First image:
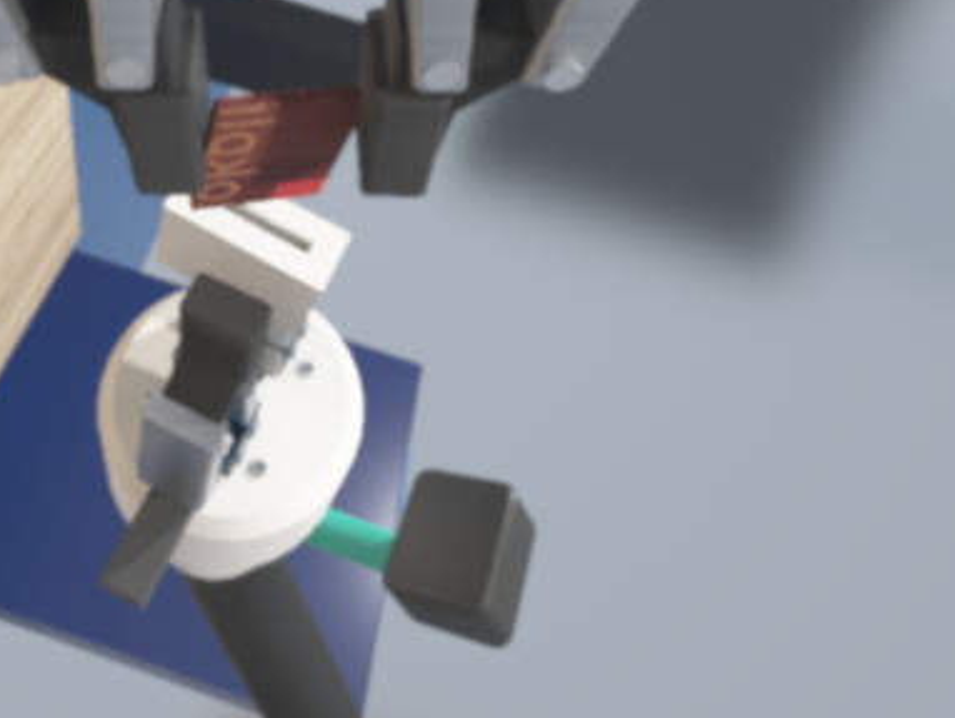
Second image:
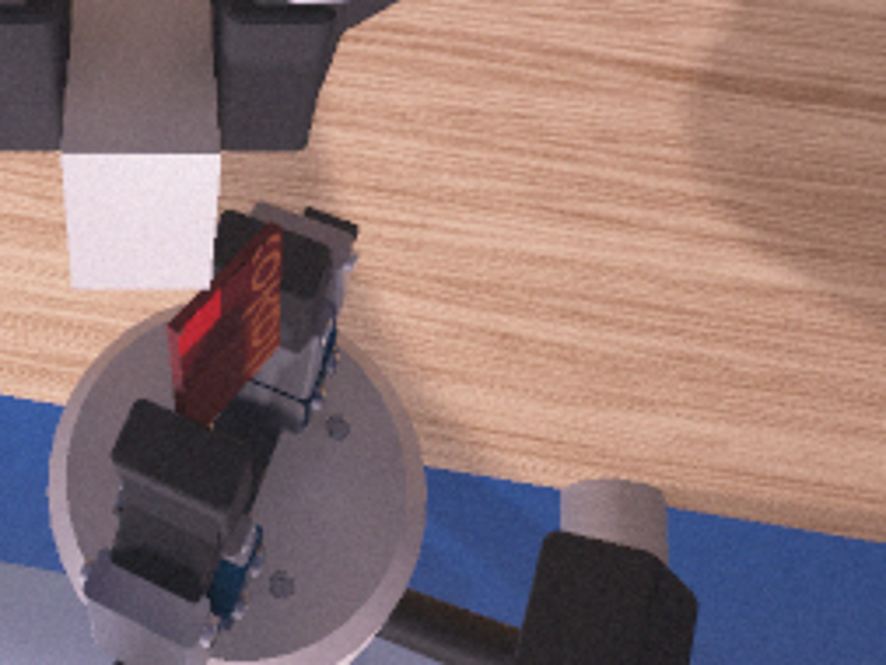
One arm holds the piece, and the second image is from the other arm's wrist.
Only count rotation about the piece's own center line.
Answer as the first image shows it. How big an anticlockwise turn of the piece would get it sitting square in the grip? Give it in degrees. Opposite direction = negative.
-15
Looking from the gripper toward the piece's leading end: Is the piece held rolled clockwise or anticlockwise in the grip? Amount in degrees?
anticlockwise, 15°
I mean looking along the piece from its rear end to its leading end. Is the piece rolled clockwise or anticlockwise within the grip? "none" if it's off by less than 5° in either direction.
anticlockwise
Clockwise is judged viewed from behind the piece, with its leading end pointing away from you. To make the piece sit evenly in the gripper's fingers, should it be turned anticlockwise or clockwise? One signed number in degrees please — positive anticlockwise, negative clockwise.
-15
